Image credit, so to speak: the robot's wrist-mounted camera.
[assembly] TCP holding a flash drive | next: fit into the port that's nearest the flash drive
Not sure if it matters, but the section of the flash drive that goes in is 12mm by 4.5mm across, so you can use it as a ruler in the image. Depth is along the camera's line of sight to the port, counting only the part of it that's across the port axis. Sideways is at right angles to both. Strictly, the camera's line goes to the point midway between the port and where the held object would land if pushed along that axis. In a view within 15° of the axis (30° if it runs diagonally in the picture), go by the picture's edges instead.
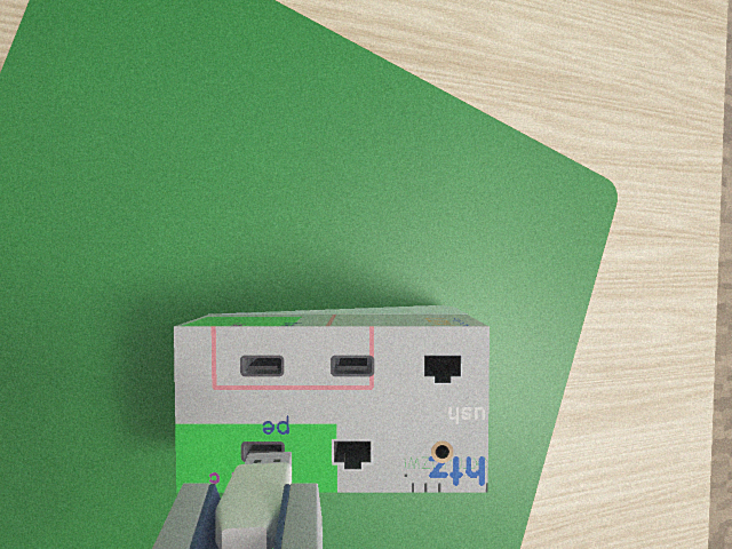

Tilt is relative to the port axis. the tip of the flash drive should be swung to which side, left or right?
right

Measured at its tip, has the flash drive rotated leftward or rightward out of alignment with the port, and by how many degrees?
Leftward, 4°

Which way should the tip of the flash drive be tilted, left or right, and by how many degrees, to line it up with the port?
Right, 4 degrees

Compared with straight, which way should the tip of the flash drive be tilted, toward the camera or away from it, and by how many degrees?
Toward the camera, 4°

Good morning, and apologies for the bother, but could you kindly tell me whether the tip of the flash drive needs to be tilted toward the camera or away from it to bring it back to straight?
Toward

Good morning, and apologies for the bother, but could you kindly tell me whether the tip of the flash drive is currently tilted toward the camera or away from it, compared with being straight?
Away

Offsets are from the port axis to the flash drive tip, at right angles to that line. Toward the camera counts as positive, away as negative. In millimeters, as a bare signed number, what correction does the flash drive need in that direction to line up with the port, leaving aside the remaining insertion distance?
-9.2

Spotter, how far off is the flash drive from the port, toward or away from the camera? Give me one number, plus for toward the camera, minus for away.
+9.2 mm

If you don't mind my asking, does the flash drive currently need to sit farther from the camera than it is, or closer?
farther

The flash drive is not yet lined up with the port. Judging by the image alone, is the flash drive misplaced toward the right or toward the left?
Toward the right

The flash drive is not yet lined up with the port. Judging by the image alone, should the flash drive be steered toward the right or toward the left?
Toward the left

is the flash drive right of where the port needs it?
yes
